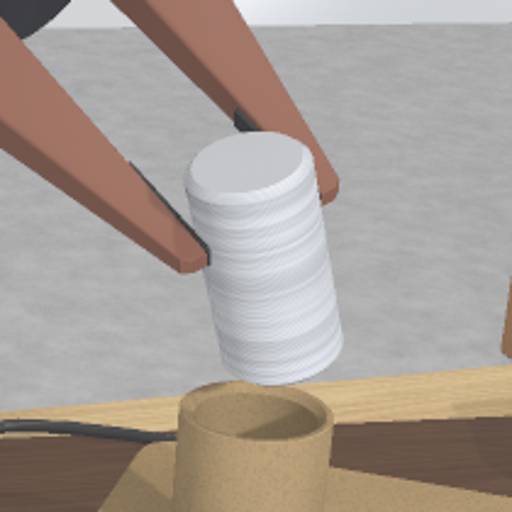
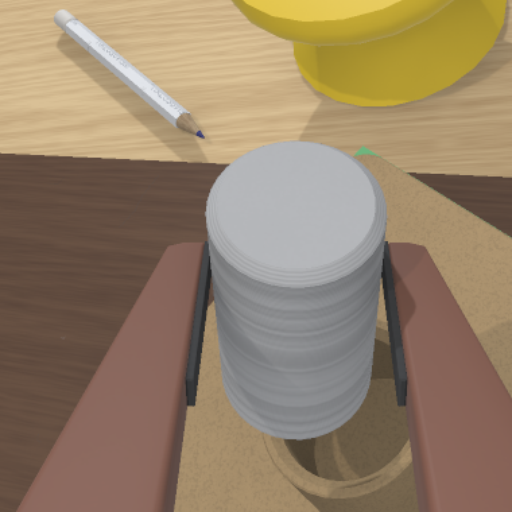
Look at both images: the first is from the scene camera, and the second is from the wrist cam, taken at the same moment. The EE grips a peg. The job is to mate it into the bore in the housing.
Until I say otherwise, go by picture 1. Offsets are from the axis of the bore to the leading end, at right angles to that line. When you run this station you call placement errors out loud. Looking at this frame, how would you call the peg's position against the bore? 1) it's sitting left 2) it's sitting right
2
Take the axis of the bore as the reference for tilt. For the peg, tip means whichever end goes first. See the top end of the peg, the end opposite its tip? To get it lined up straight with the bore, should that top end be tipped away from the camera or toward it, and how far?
Away from the camera, 15 degrees.
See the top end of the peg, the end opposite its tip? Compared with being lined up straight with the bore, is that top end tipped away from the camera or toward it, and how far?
Toward the camera, 15 degrees.
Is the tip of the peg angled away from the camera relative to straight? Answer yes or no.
yes
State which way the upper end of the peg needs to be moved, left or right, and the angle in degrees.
Right, 13 degrees
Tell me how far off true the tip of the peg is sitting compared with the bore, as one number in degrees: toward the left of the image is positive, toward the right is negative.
-13°
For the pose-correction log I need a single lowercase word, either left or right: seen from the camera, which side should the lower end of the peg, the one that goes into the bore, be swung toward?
left
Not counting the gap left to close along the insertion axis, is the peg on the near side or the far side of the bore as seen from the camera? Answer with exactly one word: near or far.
far
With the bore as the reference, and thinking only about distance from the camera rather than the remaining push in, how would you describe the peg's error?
Further from the camera than the target
